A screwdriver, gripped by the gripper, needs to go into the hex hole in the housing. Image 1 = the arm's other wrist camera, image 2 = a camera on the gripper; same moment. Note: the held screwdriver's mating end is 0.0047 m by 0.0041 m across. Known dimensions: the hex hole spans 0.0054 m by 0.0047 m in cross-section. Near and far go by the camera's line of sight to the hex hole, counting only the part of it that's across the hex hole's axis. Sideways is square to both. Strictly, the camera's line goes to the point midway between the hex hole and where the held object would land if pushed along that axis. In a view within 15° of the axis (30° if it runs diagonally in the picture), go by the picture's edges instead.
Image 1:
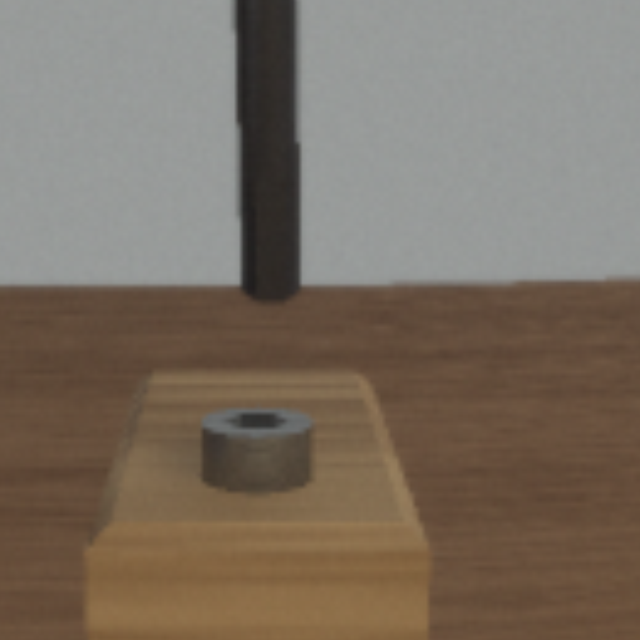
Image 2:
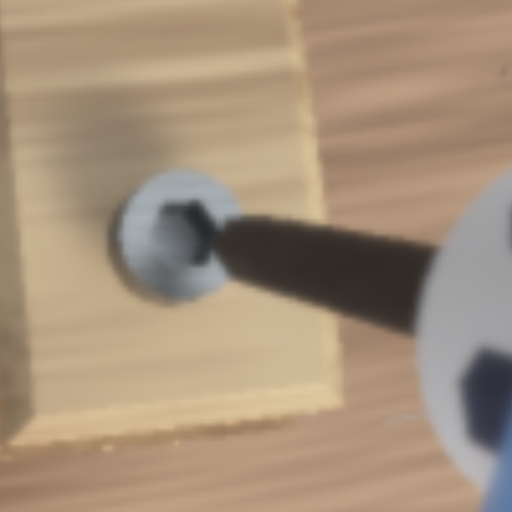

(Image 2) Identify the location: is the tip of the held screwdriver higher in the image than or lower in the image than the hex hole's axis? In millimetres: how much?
Lower, 2.6 mm
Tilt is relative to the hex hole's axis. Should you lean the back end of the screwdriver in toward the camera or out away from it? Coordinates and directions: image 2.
away
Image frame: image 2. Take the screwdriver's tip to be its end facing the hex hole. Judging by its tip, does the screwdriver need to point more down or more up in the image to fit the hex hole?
down
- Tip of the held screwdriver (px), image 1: (271, 294)
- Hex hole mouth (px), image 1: (257, 421)
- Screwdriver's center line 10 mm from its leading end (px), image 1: (269, 172)
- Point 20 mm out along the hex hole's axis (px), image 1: (257, 179)
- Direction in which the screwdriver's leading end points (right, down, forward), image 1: [0.02, 0.97, 0.22]
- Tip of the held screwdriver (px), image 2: (244, 246)
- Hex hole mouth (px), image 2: (184, 234)
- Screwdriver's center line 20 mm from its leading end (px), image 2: (334, 269)
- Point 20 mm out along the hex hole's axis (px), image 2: (261, 193)
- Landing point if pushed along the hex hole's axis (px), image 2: (203, 265)
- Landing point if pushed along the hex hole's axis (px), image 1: (271, 429)
